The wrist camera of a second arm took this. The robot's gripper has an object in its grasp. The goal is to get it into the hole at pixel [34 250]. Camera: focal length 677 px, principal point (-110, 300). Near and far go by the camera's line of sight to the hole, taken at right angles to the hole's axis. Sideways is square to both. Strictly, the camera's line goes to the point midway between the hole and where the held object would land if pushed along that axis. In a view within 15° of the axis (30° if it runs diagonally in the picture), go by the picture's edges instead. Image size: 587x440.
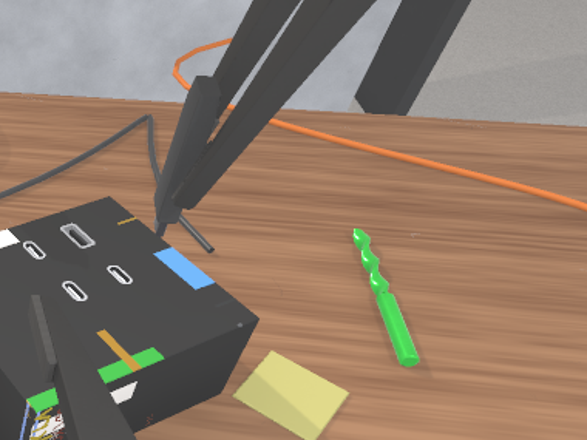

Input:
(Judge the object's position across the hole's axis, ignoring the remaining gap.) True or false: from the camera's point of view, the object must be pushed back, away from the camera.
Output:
True

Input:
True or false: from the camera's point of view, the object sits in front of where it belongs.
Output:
True

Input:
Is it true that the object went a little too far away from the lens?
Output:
No

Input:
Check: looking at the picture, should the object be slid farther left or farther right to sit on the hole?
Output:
Farther left

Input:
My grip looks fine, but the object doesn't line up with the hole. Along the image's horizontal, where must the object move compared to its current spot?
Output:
To the left of it.

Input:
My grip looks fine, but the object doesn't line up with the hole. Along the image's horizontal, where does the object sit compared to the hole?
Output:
To the right of it.

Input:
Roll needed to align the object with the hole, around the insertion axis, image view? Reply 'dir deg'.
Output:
ccw 36

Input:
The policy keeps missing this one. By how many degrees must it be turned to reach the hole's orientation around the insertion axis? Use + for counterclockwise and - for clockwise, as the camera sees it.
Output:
36°

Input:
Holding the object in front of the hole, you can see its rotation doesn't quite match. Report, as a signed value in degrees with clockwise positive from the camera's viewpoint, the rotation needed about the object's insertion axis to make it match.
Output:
-36 degrees
